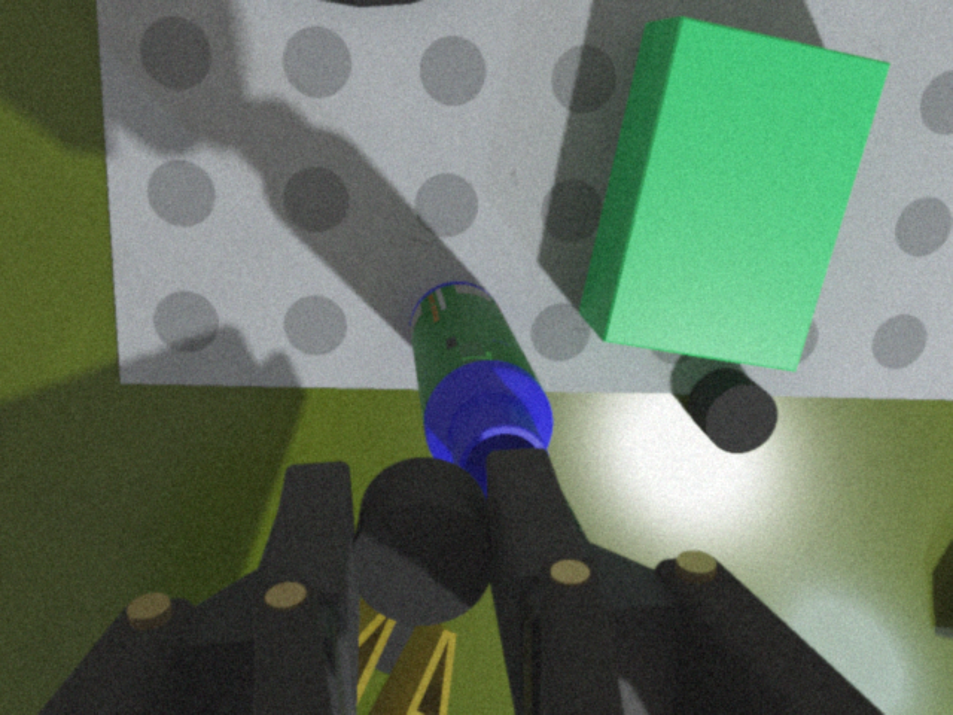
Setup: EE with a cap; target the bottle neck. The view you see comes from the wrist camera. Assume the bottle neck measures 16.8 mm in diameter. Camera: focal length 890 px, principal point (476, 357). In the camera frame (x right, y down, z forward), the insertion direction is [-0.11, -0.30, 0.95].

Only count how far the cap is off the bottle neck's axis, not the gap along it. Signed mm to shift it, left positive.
-14.6 mm
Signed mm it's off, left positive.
14.6 mm
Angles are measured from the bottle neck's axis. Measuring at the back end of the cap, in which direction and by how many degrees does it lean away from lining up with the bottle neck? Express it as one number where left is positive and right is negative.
+5°
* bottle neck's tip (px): (503, 469)
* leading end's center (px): (424, 513)
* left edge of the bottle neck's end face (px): (456, 480)
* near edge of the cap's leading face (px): (410, 457)
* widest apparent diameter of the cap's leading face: 128 px
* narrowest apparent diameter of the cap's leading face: 112 px
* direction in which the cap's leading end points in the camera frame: [-0.03, -0.34, 0.94]
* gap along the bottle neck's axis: 12.3 mm
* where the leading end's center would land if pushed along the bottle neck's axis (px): (420, 480)
